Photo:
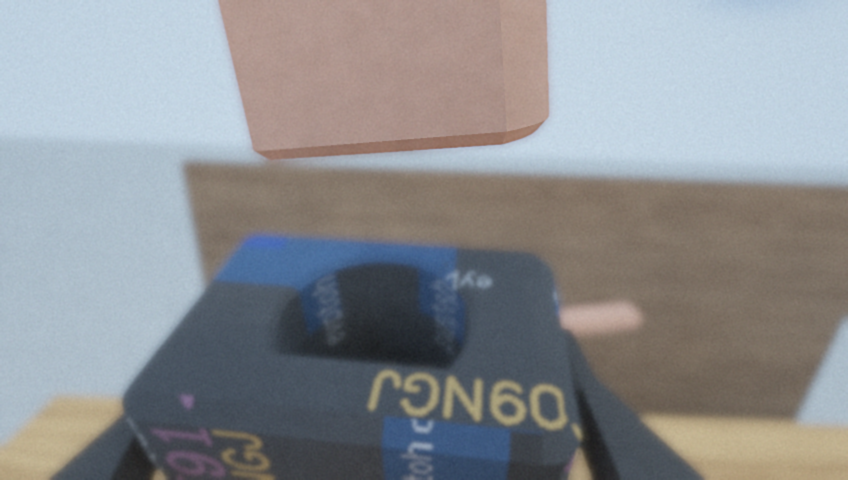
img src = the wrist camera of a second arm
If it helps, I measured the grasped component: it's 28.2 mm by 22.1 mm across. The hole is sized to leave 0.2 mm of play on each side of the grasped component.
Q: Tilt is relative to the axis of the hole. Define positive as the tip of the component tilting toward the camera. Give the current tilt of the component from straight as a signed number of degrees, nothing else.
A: 15.6
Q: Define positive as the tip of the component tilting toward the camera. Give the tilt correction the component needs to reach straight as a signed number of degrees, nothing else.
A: -15.6
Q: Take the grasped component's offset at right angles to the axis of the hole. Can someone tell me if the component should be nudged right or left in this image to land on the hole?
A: It should be nudged left.
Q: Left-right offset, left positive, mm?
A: -4.9 mm
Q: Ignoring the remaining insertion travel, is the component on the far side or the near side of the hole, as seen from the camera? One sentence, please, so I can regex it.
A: It is on the near side.
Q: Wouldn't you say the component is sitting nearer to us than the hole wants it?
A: Yes
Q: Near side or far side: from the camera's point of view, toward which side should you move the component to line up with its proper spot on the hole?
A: Far side
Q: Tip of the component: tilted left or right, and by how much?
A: Right by 4.4°
